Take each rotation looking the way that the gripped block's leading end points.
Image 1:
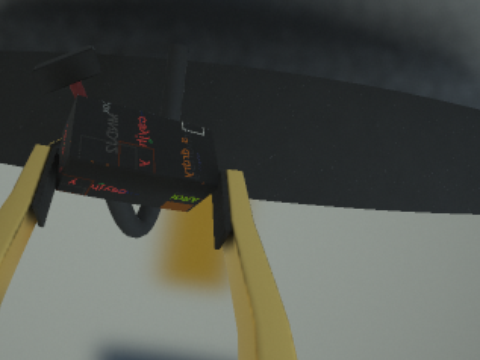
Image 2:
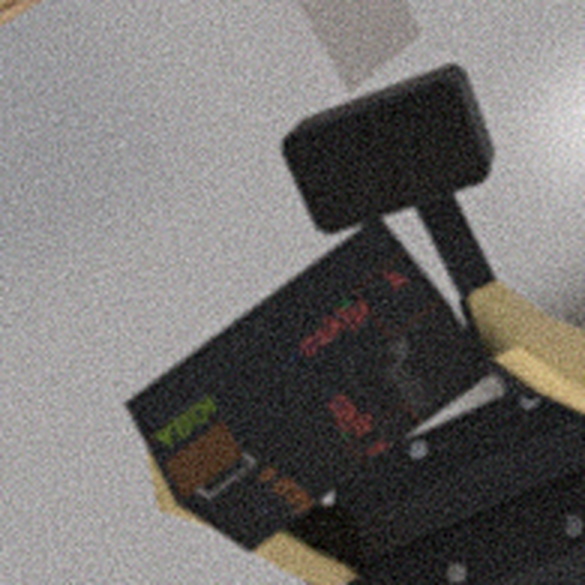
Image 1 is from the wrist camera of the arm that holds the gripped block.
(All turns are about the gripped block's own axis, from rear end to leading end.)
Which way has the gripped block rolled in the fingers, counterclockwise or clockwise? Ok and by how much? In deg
clockwise, 18°
